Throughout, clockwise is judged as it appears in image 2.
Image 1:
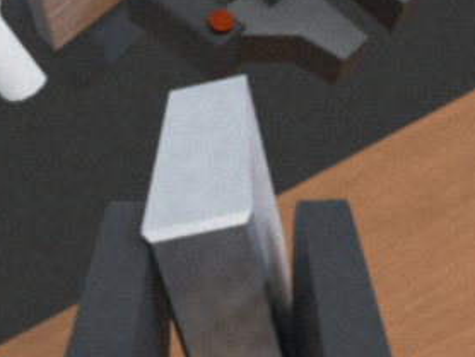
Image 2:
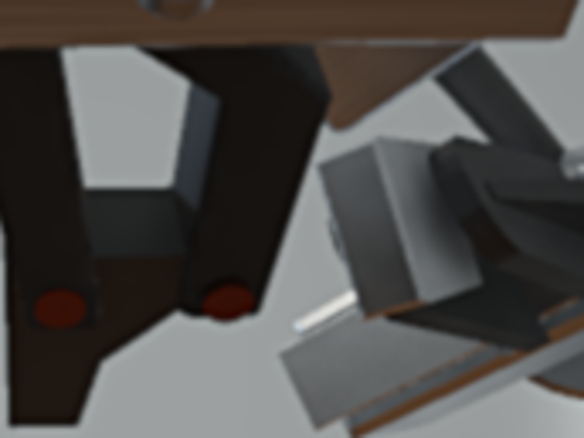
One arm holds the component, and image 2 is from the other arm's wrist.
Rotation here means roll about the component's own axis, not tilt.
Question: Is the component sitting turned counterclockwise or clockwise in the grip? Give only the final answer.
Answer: clockwise
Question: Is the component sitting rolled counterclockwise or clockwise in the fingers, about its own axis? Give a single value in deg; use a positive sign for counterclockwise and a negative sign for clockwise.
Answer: -13
